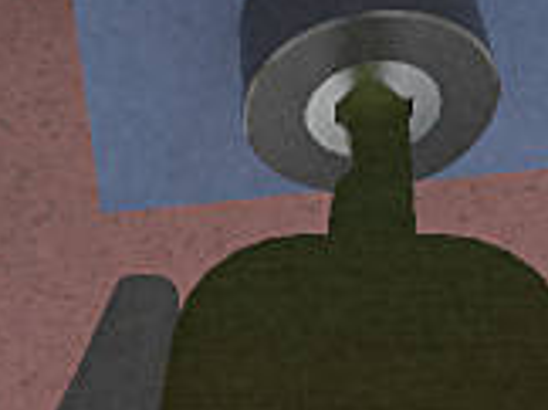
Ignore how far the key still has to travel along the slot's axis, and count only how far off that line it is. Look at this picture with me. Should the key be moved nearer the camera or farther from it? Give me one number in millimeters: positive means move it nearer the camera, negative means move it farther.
-3 mm
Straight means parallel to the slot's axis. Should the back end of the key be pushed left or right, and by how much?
Right, 5.6°
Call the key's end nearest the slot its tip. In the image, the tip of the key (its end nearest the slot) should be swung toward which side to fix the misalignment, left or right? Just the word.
left
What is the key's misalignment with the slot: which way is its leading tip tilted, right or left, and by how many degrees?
Right, 5.6 degrees
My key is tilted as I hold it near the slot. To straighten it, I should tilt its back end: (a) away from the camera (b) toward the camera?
a
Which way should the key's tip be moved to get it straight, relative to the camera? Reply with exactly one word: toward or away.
toward
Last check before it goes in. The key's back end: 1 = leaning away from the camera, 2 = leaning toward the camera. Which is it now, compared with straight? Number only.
2
